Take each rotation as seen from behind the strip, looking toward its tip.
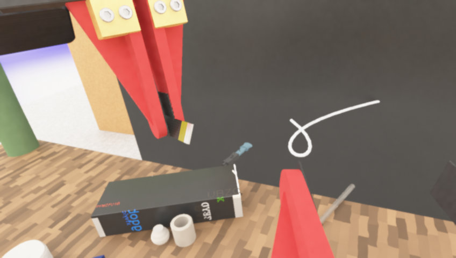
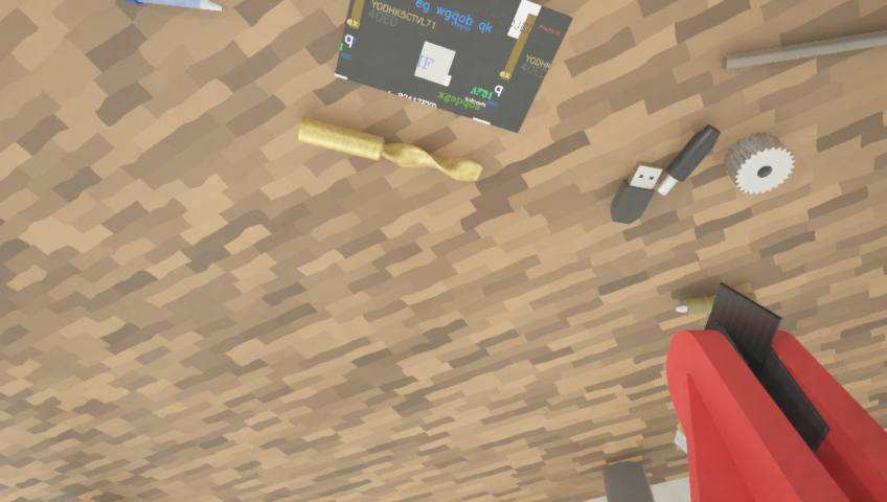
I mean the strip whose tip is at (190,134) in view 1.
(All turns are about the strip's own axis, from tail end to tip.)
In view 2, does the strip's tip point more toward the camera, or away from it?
away

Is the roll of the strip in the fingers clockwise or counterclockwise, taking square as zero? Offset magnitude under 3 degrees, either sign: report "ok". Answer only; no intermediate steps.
counterclockwise

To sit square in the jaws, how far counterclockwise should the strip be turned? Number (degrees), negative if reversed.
-29
